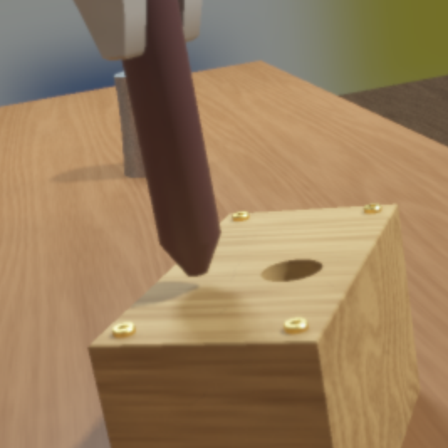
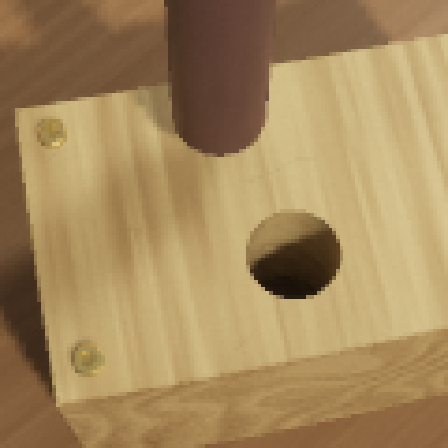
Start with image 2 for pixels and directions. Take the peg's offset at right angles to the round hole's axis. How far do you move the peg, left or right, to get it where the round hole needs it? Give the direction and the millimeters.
12 mm right
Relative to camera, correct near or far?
Near
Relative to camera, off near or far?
Far
